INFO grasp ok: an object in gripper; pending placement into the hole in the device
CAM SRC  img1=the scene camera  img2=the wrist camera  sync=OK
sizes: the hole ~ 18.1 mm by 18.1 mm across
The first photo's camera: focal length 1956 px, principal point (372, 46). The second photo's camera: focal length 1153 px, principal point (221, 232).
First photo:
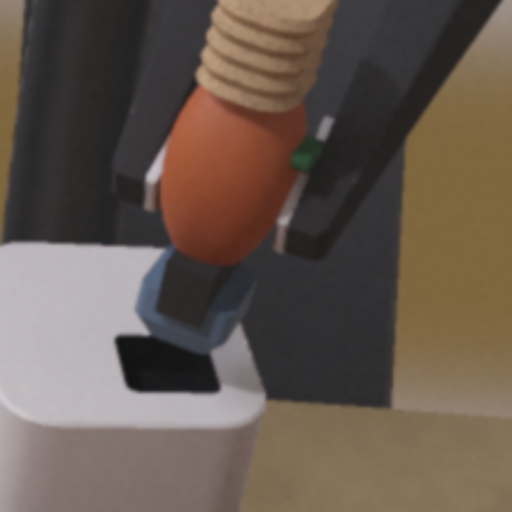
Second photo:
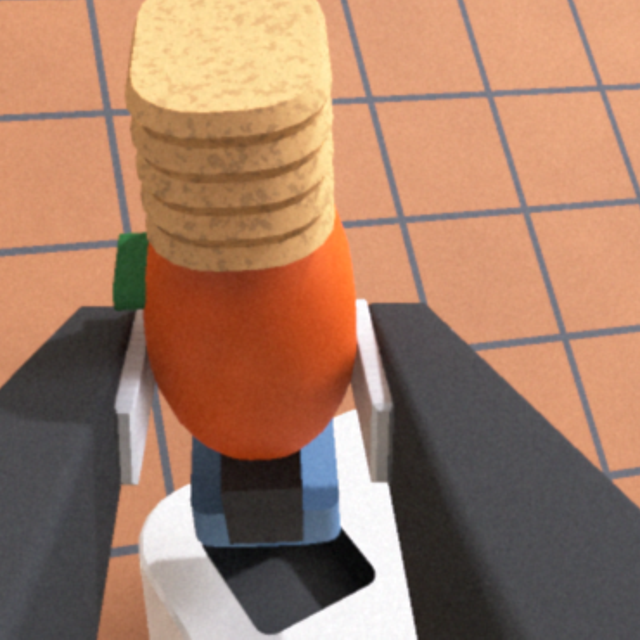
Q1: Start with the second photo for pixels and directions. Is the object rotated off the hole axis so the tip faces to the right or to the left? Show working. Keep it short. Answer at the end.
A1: Tip at (268, 507)
50 mm back along its center line: (241, 206)
If it were straight, that would be at (262, 194)
The difference has a component of 20.7 px to the left
At about 9.82 px/mm, that's 20.7 / 9.82 = 2.1 mm
Its rear end leans asin(2.1 / 50) = 2° that way, so its tip points to the right
So: Right
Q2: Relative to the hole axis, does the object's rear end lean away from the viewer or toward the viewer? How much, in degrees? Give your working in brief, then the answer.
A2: Tip at (268, 507)
50 mm back along its center line: (241, 206)
If it were straight, that would be at (262, 194)
The difference has a component of 12.0 px toward the viewer
At about 5.82 px/mm, that's 12.0 / 5.82 = 2.1 mm
Its rear end leans asin(2.1 / 50) = 2° that way, so its tip points away from the viewer
So: Toward, 2°
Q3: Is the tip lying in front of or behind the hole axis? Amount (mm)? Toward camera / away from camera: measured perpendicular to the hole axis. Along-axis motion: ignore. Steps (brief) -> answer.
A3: The second photo: tip at (268, 507), hole at (287, 558)
The first photo: tip at (186, 330), hole at (167, 363)
Let g be the gap along the axis, d the offset away from the second photo's camera, and s the offset to the right in the second photo
s ≈ -2.4 mm
In the second photo it looks 6.2 mm out along the axis: 0.59 g + 0.81 d + 0.01 s = 6.2
In the first photo it looks 6.6 mm out along the axis: 0.82 g - 0.55 d + 0.14 s = 6.6
Solving: g = 9.1 mm, d = 1.0 mm
So: Behind, 1.0 mm
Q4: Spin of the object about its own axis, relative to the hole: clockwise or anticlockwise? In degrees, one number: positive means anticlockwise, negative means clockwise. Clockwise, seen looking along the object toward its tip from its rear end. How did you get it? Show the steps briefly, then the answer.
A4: Across its tip, its midline runs from (223, 509) to (313, 505)
Matched to the hole, that would run from (229, 527) to (306, 487)
So it's rolled about 30° clockwise
So: -30
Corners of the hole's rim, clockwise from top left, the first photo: (112, 333), (205, 336), (223, 394), (126, 392)
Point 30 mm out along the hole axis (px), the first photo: (196, 227)
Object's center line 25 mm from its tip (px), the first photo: (218, 213)
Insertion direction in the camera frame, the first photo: [-0.22, 0.88, 0.42]
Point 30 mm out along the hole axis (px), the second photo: (287, 400)
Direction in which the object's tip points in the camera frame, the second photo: [0.08, 0.76, 0.64]
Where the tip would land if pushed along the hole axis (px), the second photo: (269, 551)
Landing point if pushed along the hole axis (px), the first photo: (177, 370)
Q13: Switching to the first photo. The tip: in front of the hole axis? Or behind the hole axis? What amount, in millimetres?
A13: In front, 1.6 mm
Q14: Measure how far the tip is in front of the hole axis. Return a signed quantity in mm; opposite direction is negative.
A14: 1.6
